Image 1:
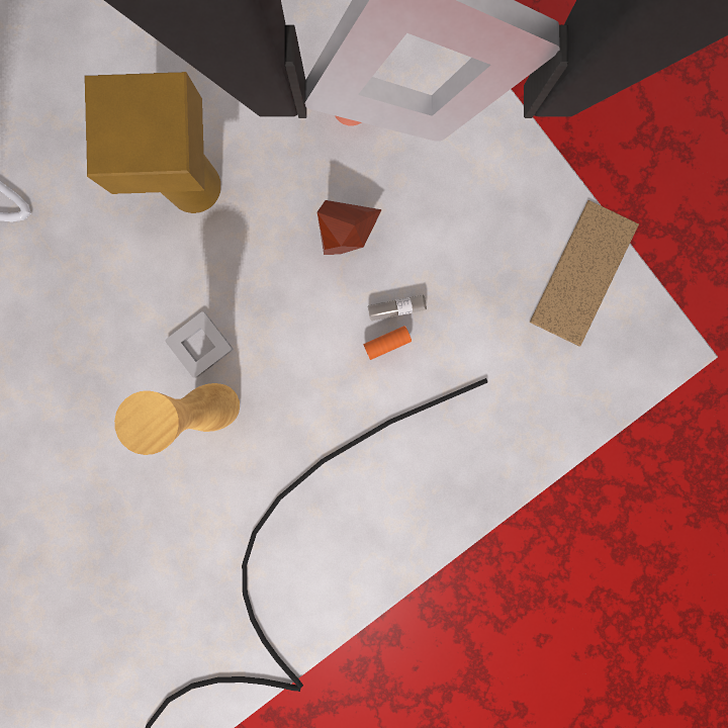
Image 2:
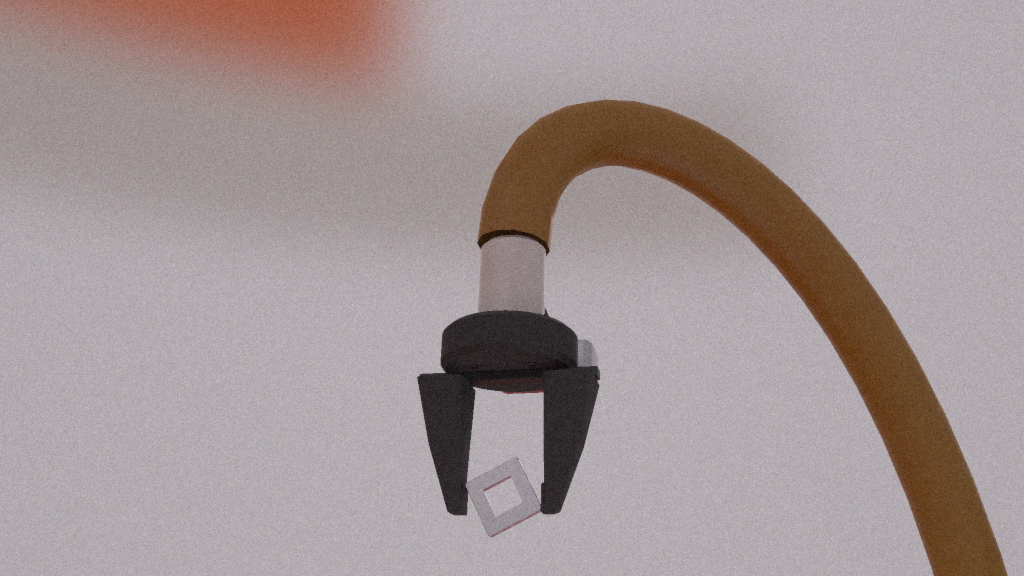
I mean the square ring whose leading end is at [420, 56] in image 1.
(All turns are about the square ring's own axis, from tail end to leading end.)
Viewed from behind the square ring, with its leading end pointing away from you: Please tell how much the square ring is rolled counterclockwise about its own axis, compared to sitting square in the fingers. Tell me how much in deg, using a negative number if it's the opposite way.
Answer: -27.2
